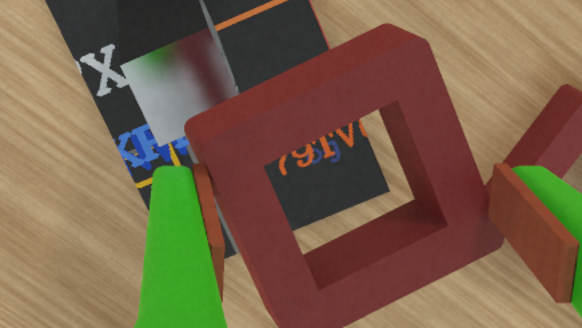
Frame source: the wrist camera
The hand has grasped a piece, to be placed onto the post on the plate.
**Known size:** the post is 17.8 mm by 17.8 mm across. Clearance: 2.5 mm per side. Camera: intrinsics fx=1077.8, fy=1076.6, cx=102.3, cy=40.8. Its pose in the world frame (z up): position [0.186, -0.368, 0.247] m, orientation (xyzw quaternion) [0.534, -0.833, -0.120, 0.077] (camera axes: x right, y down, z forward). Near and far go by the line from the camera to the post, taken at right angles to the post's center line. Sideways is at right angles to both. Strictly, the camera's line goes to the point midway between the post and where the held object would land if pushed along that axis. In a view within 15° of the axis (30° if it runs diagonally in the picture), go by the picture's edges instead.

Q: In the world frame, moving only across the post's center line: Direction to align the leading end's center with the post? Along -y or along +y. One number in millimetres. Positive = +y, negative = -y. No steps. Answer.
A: 18
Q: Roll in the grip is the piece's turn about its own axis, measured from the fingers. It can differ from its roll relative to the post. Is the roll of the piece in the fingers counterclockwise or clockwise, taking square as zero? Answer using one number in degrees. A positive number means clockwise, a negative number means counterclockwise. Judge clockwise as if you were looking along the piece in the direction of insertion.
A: -25
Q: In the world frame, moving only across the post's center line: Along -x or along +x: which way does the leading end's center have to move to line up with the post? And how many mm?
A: +x, 15 mm
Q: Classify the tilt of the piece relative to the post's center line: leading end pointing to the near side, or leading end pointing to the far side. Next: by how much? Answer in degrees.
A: far side, 2 deg
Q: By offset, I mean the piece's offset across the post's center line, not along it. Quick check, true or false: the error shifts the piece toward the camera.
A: False
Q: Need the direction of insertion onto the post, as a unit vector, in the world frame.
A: [0.00, 0.00, -1.00]
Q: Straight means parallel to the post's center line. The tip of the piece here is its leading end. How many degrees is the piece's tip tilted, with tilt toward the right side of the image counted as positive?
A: -10°
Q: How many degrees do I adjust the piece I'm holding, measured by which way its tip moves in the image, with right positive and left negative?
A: 10°
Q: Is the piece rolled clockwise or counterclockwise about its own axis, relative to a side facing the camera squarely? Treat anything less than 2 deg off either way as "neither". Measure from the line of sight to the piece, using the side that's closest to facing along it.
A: clockwise
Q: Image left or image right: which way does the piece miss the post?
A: Image right
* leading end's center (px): [329, 171]
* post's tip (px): [183, 88]
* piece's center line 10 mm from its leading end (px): [351, 191]
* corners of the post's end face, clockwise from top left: [120, 65], [208, 27], [245, 110], [159, 146]
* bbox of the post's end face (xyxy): [120, 27, 245, 146]
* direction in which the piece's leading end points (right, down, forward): [-0.14, -0.20, 0.97]
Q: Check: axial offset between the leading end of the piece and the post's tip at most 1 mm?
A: no
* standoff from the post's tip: 26 mm
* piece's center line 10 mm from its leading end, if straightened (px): [342, 196]
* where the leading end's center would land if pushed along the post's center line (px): [302, 116]
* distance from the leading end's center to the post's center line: 23 mm
